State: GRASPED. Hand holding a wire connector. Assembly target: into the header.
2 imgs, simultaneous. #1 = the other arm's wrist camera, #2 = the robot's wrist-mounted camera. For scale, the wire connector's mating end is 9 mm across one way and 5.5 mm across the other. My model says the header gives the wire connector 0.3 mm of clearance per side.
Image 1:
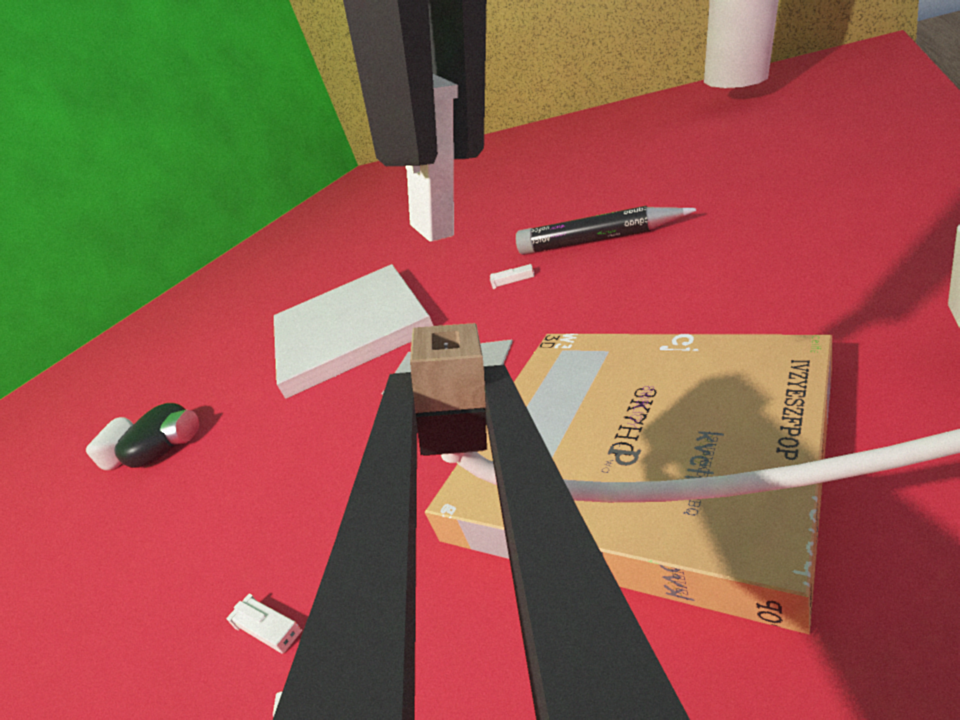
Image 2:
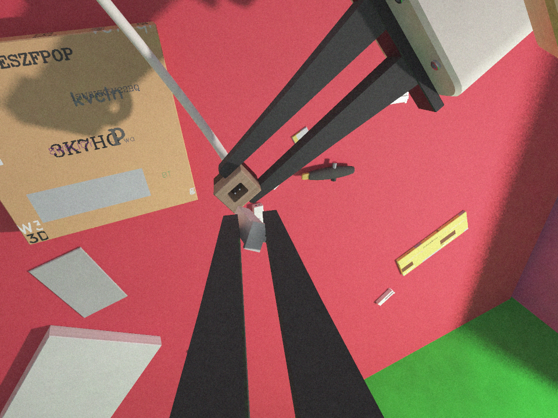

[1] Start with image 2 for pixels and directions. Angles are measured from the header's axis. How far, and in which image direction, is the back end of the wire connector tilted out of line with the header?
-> 9° to the right
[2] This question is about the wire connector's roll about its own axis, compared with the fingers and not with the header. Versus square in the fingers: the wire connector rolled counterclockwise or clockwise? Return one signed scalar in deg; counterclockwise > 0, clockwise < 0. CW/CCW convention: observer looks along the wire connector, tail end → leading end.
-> -25
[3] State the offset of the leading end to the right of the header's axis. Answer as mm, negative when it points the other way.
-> 0
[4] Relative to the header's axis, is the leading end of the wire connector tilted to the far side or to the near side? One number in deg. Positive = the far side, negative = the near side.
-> 10
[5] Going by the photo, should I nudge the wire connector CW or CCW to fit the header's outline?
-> Nudge it 27° CW.
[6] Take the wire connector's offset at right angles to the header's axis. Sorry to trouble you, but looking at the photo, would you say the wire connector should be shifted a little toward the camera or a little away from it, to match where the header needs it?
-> toward
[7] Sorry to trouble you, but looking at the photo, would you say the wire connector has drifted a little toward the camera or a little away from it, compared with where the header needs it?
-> away
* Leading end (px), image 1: (431, 230)
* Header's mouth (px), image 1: (445, 340)
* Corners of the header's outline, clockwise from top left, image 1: (431, 332), (458, 330), (460, 348), (431, 350)
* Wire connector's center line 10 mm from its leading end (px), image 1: (430, 182)
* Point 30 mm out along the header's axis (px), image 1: (434, 198)
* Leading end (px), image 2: (240, 216)
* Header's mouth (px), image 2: (237, 192)
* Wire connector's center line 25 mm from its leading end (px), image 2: (254, 234)
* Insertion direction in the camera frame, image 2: [-0.17, -0.43, 0.89]
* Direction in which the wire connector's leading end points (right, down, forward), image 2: [-0.31, -0.23, 0.92]
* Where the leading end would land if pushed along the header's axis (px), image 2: (237, 195)
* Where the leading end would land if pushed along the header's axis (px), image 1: (440, 338)
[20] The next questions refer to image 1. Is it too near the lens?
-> No
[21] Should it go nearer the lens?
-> Yes
